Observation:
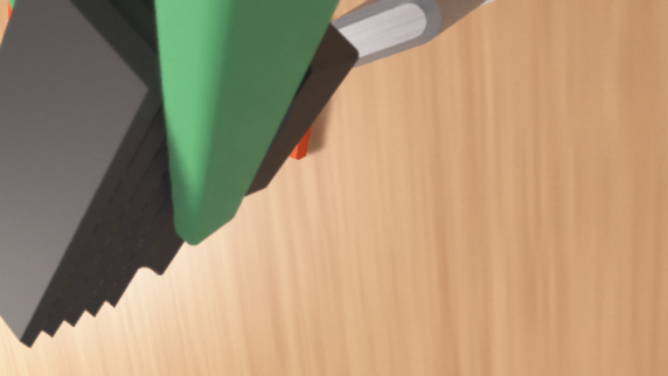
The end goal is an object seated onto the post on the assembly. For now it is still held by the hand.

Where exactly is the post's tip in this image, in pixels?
[374, 33]
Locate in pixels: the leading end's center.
[276, 92]
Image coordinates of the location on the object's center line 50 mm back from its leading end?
[65, 160]
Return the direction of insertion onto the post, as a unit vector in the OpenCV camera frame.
[0.63, -0.49, 0.60]
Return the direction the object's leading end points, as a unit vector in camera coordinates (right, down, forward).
[0.70, -0.35, 0.62]
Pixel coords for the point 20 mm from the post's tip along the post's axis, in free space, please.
[322, 67]
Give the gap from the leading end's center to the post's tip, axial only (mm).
30.0 mm
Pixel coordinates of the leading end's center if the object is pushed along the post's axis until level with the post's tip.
[358, 39]
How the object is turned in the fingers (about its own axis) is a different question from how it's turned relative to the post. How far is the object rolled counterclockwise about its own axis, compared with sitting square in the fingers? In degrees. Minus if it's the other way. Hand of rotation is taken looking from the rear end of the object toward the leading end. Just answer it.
-5.9
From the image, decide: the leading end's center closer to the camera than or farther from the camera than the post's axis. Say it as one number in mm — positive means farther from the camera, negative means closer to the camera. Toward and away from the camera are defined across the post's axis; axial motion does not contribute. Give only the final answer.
3.7
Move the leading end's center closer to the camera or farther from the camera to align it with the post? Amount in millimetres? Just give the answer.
closer, 3.7 mm
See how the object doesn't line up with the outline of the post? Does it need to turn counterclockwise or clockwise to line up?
clockwise
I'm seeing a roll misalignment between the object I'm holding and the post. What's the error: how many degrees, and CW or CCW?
32.5° CCW
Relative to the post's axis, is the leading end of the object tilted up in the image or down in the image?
down
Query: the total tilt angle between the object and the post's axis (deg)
9.4°
